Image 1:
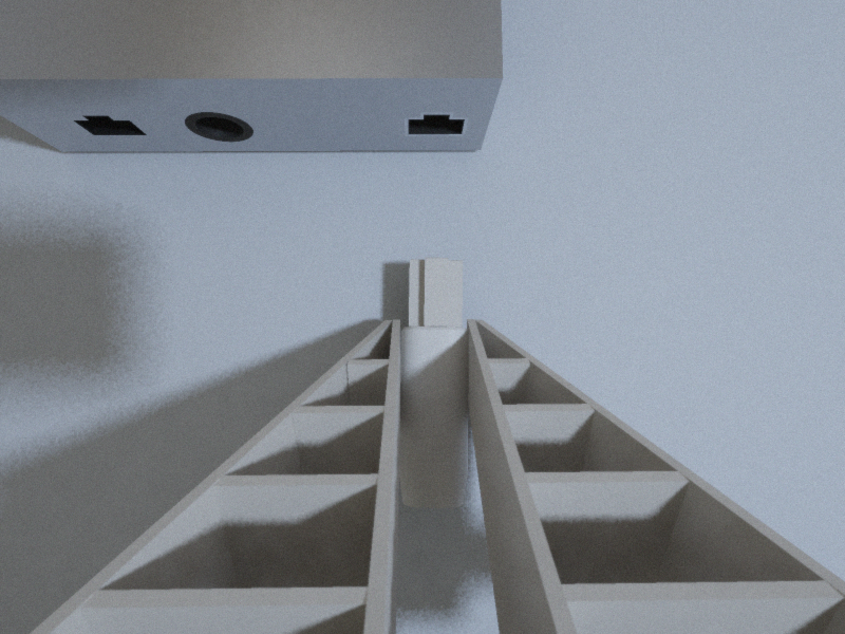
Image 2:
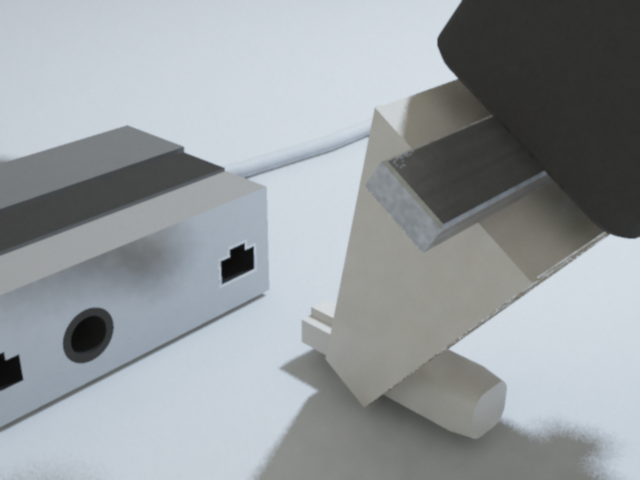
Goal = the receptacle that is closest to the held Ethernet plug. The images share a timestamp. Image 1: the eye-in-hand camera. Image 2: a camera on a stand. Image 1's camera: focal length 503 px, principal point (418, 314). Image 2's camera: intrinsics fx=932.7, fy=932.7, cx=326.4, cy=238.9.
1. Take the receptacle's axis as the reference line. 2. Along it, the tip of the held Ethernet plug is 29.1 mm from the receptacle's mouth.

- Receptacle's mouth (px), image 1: (435, 127)
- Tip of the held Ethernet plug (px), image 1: (435, 262)
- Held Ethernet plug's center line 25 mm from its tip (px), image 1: (434, 374)
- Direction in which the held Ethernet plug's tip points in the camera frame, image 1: [0.02, -1.00, 0.09]
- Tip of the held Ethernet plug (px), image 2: (317, 321)
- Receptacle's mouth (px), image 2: (237, 265)
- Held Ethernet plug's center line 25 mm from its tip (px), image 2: (393, 360)
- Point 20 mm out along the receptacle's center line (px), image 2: (291, 290)
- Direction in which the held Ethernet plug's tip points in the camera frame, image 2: [-0.72, -0.31, 0.61]
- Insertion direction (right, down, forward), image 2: [-0.74, -0.31, 0.60]
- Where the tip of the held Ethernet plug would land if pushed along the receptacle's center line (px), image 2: (238, 283)
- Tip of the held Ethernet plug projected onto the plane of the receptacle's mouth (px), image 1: (434, 137)
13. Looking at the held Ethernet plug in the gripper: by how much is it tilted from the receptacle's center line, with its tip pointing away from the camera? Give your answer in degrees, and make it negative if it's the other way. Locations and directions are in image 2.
1.0
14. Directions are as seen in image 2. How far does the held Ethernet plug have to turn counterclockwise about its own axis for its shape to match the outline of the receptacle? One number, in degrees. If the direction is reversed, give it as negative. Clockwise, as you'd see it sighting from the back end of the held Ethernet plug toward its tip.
0.3
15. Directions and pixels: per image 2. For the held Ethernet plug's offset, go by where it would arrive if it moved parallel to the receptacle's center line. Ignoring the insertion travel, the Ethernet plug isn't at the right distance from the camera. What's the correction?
Bring it closer to the camera.
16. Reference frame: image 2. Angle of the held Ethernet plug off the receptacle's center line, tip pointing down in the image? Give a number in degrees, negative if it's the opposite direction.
-0.9
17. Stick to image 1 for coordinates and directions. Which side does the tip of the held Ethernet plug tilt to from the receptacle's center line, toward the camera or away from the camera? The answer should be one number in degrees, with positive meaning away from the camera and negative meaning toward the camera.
0.0
